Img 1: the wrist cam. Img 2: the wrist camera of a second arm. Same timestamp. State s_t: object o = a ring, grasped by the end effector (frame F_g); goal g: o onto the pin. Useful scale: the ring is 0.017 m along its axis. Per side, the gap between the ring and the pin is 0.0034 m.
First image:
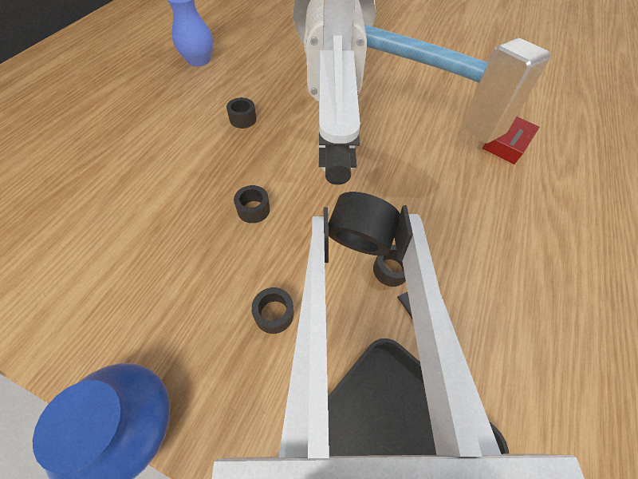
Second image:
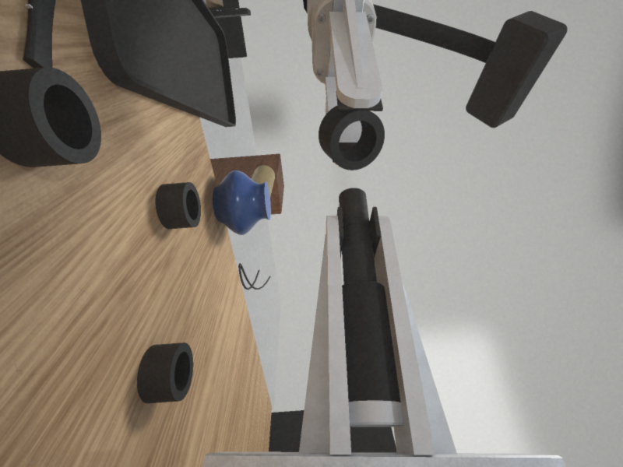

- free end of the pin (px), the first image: (338, 175)
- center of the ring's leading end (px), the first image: (368, 208)
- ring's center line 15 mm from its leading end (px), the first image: (357, 238)
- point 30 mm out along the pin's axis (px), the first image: (339, 223)
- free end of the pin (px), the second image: (352, 197)
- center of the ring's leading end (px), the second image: (357, 141)
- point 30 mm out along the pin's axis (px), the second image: (348, 154)
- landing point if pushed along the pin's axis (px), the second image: (362, 177)
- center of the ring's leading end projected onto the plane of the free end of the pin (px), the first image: (365, 171)

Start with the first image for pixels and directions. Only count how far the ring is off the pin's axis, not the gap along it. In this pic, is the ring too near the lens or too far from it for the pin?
Too near

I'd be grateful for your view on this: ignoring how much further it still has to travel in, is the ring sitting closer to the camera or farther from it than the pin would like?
closer

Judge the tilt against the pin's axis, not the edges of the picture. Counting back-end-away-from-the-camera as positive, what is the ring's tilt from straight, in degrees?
16.4 degrees

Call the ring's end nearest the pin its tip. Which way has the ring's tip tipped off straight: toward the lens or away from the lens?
Toward the lens, by 16.4°.

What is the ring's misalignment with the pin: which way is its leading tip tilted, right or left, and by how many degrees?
Right, 22.8 degrees
